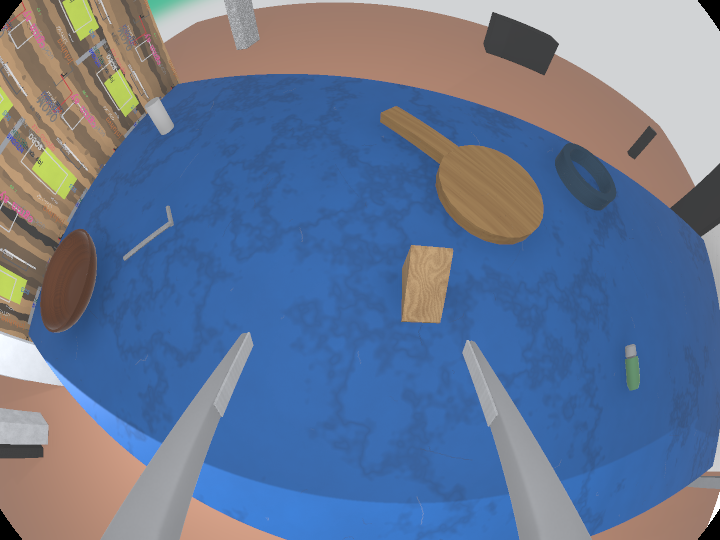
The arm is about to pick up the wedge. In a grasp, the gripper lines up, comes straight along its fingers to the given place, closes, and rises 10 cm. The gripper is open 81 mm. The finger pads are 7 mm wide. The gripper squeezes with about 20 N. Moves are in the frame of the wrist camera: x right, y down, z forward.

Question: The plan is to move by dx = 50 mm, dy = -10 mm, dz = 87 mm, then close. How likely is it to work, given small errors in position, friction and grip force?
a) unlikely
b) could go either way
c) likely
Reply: a

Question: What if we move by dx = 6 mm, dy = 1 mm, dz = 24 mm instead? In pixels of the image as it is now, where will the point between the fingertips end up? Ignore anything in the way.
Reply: (371, 332)

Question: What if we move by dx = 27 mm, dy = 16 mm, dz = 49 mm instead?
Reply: (407, 348)
